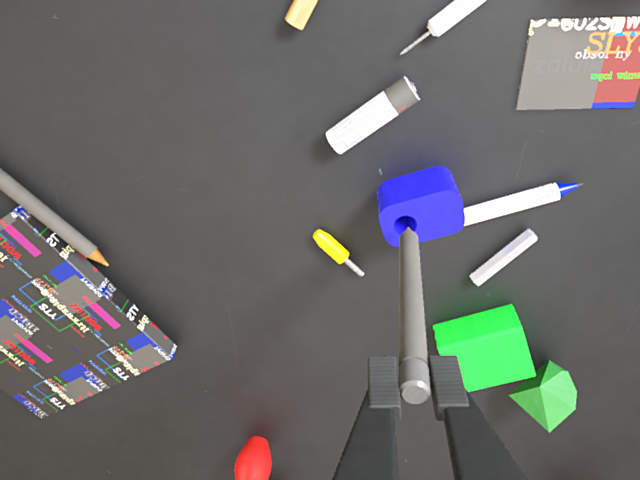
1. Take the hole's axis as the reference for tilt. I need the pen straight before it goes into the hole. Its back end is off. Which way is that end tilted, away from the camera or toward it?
Toward the camera.
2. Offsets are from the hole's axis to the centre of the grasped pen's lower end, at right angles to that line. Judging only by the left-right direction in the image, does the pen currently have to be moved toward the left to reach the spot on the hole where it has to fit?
Yes
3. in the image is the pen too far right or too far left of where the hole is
too far right
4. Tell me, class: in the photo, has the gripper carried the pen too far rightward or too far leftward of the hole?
It has carried it too far rightward.
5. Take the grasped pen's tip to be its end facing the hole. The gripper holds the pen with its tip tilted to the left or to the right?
The tip is tilted to the right.
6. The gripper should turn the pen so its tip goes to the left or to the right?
So the tip goes to the left.
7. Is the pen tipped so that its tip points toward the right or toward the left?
Its tip points toward the right.
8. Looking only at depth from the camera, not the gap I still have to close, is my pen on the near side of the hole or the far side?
It's on the near side.
